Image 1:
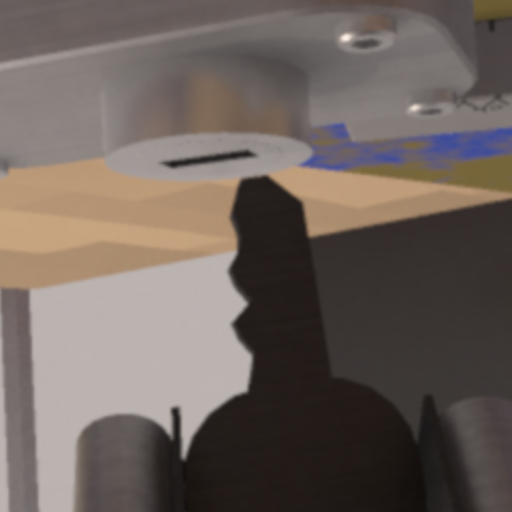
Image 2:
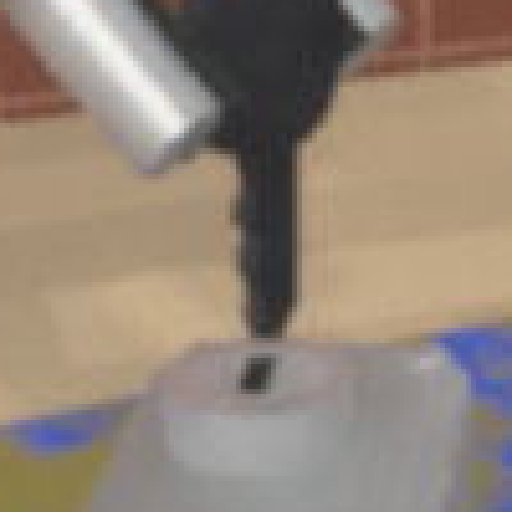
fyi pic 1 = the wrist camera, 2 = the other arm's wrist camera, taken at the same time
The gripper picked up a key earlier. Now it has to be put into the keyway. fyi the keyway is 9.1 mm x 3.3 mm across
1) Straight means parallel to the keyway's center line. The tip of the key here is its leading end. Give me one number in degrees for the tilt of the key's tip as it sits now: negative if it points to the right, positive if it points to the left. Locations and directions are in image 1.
+6°
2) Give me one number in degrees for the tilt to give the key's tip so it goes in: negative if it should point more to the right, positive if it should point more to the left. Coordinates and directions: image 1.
-6°
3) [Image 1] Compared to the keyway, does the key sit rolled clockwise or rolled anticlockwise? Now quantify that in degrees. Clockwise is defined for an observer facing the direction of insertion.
28 degrees clockwise
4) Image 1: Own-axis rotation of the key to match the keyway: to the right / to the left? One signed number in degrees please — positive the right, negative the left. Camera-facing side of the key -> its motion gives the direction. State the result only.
-28
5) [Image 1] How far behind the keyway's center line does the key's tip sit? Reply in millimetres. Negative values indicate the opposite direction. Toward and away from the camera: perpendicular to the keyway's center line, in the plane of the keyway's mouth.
-1
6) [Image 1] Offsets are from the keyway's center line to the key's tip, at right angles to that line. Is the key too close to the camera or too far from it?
Too close
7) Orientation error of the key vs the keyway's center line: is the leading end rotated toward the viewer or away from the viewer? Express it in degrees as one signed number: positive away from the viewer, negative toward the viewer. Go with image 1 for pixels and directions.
1
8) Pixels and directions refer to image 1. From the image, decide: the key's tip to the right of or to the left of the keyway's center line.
Right
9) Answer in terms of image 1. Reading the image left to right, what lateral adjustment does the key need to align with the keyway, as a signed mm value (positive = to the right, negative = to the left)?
-4 mm
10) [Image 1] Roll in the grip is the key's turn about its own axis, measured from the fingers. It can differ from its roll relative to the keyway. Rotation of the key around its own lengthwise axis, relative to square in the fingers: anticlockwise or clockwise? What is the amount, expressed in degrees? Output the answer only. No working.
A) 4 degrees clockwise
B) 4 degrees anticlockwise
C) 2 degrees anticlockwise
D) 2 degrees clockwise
A
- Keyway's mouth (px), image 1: (208, 158)
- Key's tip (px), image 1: (252, 179)
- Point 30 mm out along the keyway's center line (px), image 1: (223, 478)
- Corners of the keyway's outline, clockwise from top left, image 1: (157, 161), (247, 149), (259, 155), (171, 168)
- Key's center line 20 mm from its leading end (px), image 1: (287, 392)
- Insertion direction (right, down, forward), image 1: [-0.05, -1.00, 0.03]
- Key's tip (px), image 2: (266, 336)
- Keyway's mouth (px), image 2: (257, 374)
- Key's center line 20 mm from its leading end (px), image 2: (264, 143)
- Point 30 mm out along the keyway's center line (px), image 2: (239, 88)
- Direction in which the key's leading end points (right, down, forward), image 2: [0.01, 0.92, 0.40]
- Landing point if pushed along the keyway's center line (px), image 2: (267, 357)
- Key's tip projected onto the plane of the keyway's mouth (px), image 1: (251, 153)
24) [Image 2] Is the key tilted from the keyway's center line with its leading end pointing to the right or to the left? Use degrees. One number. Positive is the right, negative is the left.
-3
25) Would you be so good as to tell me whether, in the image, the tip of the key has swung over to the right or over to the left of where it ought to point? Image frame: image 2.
It has swung 3° over to the left.
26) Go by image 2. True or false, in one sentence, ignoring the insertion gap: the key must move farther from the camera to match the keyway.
False, it must not move farther from the camera.
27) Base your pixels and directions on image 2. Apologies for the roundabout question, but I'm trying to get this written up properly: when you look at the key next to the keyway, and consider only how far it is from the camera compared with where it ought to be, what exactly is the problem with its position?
It's too far from the camera
